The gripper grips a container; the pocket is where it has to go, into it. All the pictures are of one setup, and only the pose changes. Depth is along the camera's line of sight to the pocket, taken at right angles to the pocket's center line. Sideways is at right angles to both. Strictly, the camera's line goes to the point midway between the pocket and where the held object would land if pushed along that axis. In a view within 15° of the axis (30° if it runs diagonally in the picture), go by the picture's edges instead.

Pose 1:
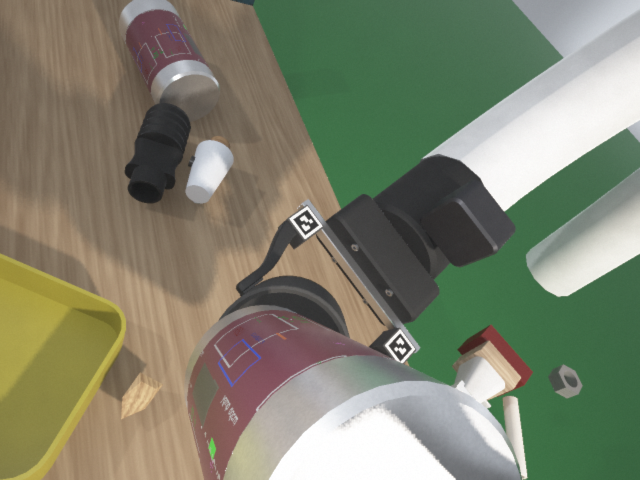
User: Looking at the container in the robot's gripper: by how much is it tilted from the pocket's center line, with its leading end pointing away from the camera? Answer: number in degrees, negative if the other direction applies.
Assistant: 9
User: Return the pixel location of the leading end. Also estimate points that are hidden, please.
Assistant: [259, 377]

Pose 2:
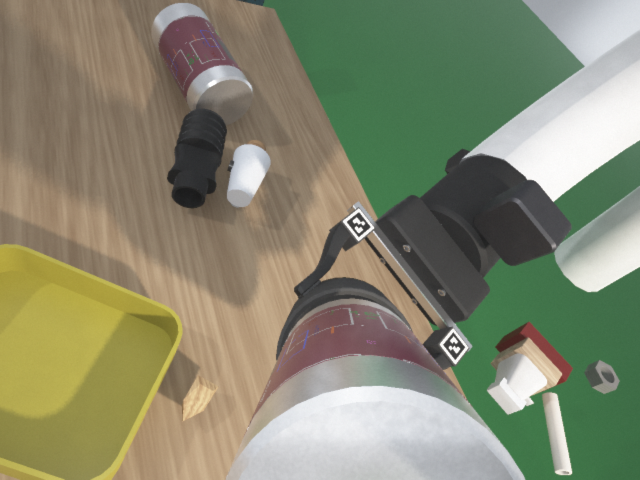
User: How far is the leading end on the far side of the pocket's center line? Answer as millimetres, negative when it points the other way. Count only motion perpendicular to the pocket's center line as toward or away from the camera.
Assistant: -3.3
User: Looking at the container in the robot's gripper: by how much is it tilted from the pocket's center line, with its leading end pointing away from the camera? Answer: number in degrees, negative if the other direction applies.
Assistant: 0
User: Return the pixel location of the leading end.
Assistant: [350, 368]

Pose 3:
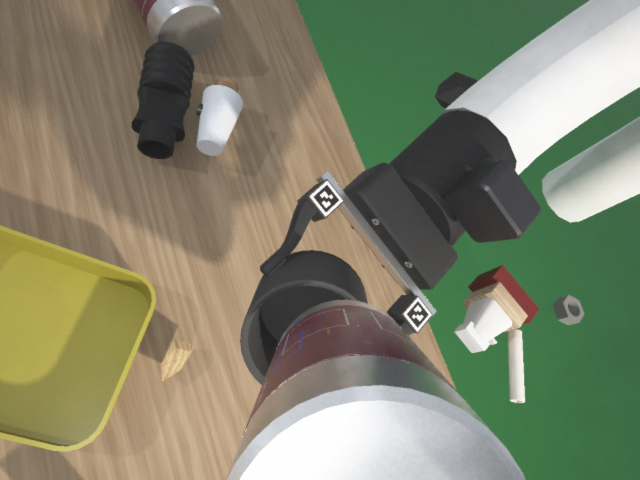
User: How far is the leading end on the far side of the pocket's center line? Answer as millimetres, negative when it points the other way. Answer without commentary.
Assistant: -7.8
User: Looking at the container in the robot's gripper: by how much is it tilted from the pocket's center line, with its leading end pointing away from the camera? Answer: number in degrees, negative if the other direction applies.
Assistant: 14
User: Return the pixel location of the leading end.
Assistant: [344, 369]

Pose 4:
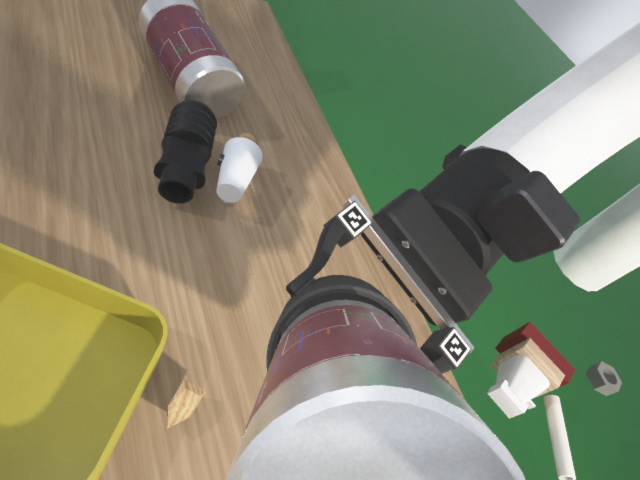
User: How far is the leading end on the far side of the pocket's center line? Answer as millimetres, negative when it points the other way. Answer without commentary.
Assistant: 0.0
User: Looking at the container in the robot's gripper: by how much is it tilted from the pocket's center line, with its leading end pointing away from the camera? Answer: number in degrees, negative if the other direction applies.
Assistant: 0
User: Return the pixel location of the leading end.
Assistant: [344, 369]

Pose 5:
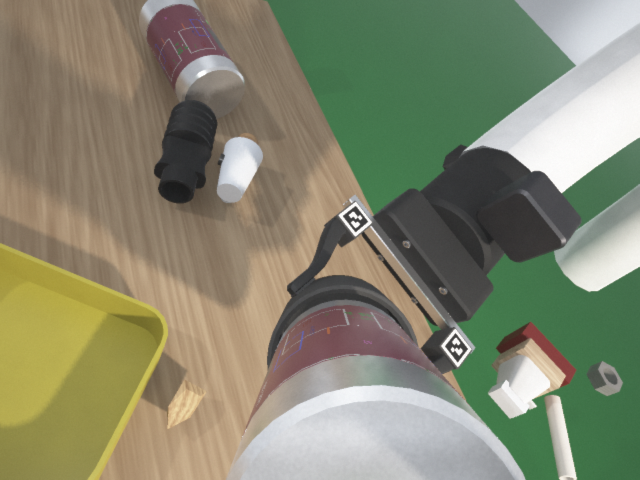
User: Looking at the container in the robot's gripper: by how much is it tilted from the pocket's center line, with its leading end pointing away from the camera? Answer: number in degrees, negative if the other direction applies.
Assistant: 0
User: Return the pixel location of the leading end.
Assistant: [344, 369]
